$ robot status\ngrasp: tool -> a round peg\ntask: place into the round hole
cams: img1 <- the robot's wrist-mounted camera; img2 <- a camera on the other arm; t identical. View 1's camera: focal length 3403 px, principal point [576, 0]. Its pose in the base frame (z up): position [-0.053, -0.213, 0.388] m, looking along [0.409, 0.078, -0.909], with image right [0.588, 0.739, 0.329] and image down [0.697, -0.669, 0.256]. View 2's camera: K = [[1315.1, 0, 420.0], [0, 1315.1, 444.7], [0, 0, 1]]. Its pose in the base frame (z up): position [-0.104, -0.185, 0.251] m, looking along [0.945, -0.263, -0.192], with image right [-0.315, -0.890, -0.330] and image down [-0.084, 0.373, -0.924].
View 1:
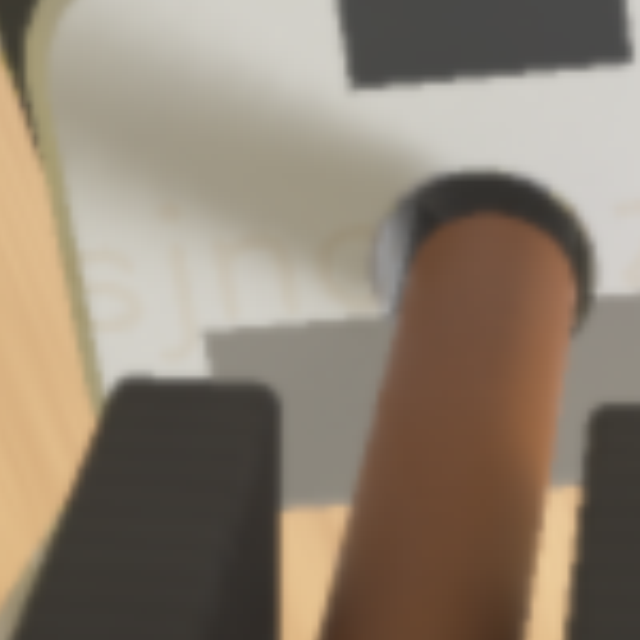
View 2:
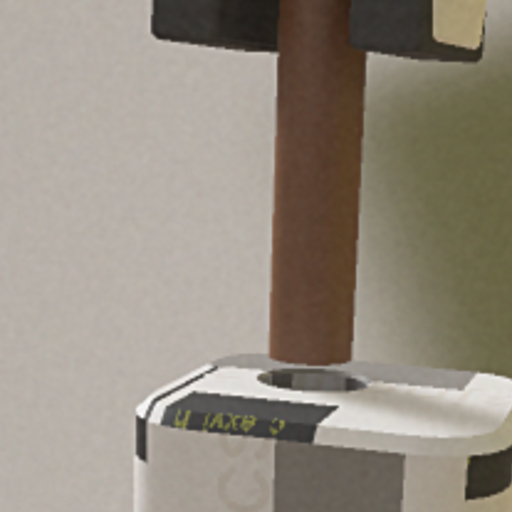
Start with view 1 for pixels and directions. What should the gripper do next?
It's lined up and straight, so slide it straight in.

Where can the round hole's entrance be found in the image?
[483, 271]

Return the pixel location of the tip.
[491, 291]

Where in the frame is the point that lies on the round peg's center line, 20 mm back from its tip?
[453, 484]

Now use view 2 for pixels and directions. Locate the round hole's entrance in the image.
[314, 379]

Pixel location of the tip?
[310, 357]

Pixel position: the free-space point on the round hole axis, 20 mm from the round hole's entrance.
[323, 175]

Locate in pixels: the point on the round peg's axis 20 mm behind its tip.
[318, 151]

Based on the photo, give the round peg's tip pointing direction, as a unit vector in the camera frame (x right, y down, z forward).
[-0.06, 0.96, 0.26]

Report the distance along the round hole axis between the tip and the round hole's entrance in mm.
2 mm

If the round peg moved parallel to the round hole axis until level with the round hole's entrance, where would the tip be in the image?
[309, 379]

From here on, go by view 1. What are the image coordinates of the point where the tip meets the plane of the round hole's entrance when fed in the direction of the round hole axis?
[494, 272]
